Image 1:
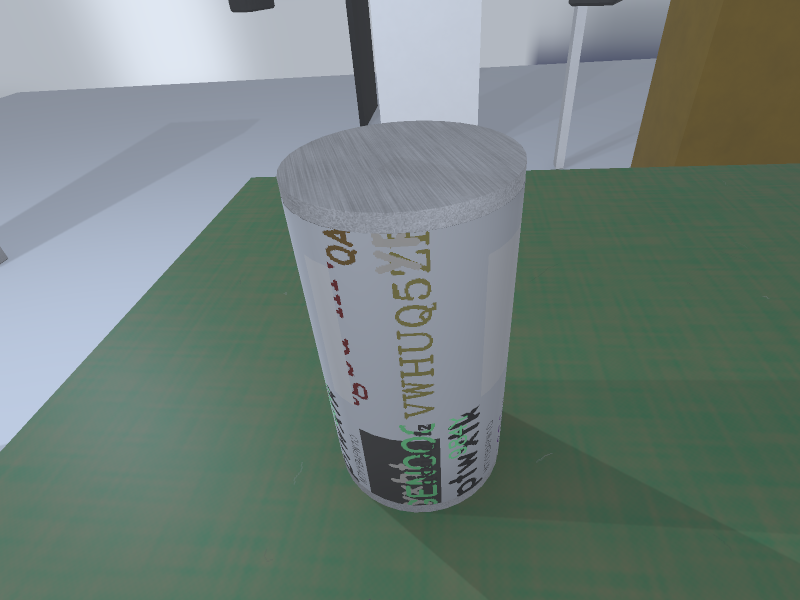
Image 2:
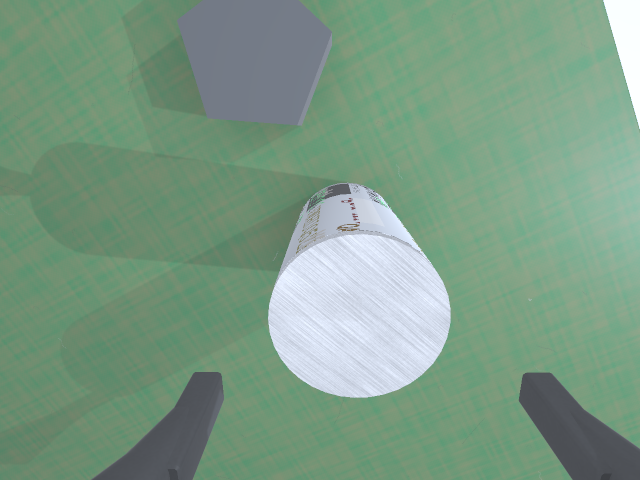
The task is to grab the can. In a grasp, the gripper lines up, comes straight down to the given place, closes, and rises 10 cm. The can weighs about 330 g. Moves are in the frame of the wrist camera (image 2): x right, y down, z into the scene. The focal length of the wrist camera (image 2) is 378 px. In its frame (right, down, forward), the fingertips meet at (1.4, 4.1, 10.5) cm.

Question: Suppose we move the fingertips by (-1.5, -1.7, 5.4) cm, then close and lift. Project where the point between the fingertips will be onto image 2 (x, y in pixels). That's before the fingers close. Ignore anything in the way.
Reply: (318, 296)

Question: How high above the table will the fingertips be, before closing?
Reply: 10.0 cm

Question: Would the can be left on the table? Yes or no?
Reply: Yes
